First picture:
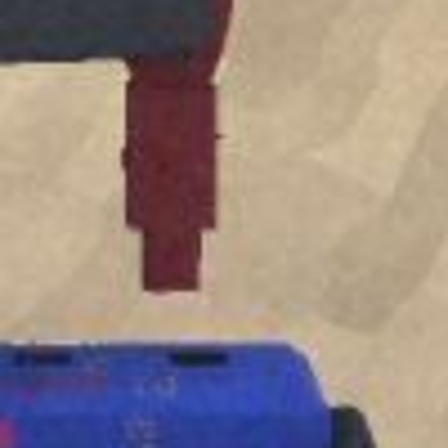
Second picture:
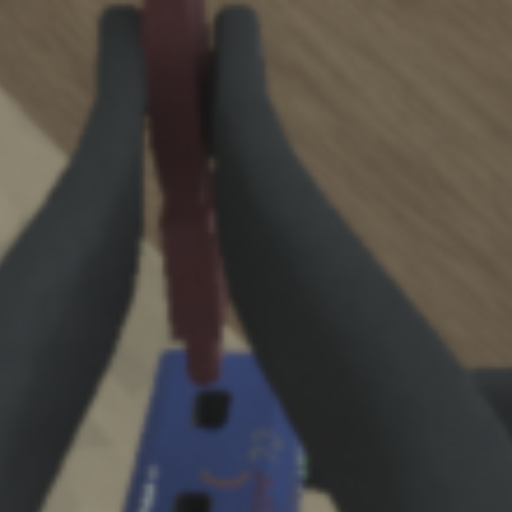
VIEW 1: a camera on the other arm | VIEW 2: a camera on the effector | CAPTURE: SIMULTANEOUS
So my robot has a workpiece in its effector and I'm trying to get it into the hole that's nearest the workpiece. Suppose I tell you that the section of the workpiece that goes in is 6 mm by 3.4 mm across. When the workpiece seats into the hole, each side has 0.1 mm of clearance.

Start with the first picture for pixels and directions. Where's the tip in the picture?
[170, 288]
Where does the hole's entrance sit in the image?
[198, 358]
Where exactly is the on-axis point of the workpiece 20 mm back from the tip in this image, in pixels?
[170, 94]
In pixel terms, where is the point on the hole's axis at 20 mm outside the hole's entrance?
[202, 170]
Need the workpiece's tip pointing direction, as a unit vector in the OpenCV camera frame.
[0.01, 0.98, 0.19]
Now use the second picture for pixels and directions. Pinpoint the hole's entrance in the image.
[211, 408]
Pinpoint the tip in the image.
[205, 367]
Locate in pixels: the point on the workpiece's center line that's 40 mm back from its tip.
[174, 29]
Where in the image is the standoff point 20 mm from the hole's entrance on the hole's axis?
[206, 250]
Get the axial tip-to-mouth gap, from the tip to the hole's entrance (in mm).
7.6 mm
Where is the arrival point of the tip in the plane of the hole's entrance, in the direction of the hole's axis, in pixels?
[207, 427]
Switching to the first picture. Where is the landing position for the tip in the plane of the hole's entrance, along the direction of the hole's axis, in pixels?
[169, 358]
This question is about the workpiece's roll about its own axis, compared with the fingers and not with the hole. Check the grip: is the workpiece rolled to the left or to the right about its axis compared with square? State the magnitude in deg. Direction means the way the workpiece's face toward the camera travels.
Left, 7°
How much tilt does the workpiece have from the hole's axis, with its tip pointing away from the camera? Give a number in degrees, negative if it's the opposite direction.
-3
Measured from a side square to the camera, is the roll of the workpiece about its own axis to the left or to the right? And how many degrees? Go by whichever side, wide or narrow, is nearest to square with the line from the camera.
Hard to tell from this view: somewhere between 4° left and 32° right. I'd look again from closer, or from another side.
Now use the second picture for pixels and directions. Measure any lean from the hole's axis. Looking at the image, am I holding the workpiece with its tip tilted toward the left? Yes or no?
No
